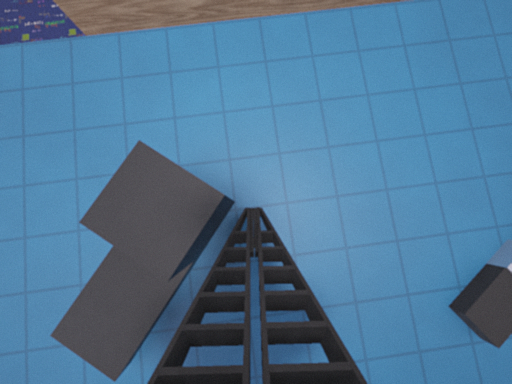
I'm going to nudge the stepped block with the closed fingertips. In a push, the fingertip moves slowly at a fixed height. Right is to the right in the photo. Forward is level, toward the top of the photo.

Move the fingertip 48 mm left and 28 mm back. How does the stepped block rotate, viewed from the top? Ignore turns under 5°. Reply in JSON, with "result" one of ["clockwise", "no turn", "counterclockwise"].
{"result": "no turn"}

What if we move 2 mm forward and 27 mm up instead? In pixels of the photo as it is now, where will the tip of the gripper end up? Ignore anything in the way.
(253, 205)

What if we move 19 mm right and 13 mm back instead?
(280, 229)
